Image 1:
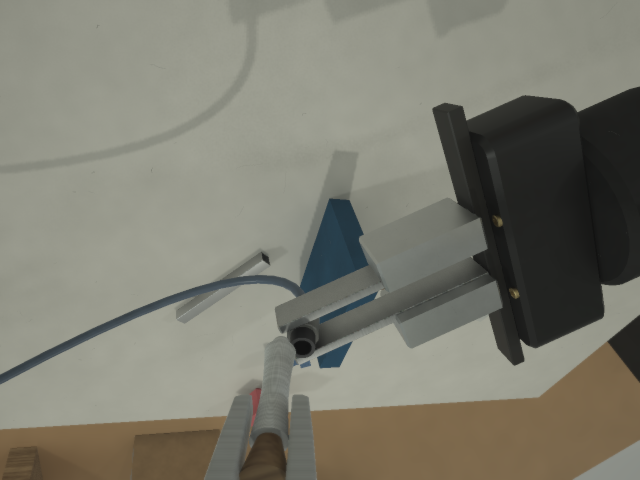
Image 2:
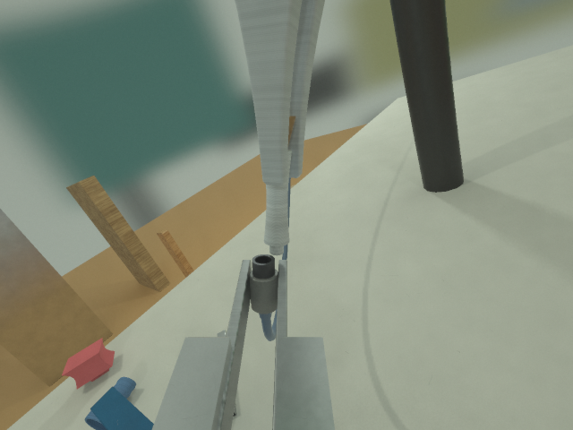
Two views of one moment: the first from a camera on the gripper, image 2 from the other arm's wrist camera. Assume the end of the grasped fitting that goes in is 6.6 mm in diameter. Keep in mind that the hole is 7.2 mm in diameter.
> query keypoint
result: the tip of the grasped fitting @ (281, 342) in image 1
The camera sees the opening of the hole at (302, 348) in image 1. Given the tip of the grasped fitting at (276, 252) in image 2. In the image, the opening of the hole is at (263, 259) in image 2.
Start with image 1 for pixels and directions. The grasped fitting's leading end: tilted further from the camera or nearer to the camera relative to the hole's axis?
Further

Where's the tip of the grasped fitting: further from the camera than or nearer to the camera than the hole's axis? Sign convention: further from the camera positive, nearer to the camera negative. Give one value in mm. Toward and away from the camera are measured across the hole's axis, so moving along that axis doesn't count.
-2
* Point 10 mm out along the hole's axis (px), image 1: (301, 366)
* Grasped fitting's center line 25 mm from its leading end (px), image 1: (275, 389)
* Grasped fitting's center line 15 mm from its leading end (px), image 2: (276, 221)
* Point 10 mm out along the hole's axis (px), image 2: (262, 238)
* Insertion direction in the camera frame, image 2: [0.01, 0.95, 0.32]
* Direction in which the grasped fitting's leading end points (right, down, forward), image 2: [-0.02, 0.94, 0.33]
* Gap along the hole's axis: 0 mm
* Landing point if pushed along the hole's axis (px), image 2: (276, 252)
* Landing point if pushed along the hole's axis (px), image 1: (281, 342)

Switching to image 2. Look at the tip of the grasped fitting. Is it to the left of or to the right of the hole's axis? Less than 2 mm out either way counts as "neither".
Right
